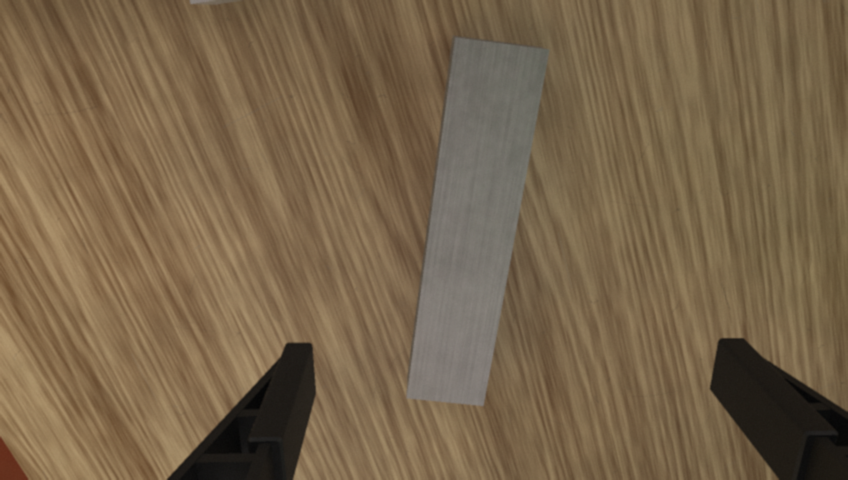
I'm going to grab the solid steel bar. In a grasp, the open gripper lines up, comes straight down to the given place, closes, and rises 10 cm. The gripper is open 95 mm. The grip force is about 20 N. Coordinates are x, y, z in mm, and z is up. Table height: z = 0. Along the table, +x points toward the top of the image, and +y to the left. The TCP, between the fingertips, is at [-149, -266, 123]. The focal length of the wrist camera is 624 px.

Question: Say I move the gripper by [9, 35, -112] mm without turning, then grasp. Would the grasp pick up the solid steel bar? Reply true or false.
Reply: false
